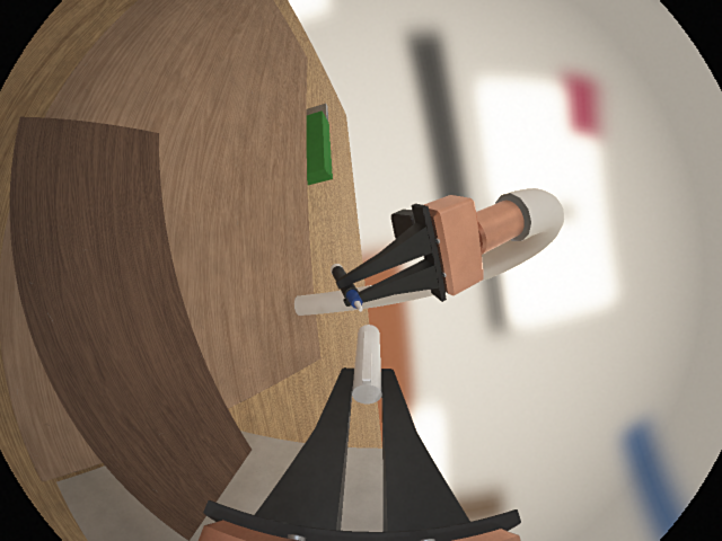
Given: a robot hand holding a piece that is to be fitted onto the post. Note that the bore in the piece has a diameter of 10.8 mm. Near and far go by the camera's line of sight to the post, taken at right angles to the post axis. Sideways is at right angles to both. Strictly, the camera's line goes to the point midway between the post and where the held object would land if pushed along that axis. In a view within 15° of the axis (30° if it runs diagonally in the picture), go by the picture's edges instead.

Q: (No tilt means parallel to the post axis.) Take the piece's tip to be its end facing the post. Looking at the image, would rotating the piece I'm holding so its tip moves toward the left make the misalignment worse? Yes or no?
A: No

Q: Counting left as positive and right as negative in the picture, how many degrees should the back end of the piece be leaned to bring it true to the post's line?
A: -16°

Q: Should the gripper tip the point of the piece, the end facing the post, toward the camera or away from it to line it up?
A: Toward the camera

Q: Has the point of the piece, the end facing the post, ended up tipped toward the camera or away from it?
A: Away from it

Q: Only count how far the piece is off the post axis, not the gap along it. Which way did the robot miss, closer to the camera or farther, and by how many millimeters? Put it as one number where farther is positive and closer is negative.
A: +4.8 mm

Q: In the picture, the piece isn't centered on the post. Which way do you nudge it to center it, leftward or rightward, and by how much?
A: Rightward, 4.0 mm

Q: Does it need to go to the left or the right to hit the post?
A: right

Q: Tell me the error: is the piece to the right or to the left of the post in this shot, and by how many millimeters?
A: To the left, 4.0 millimeters
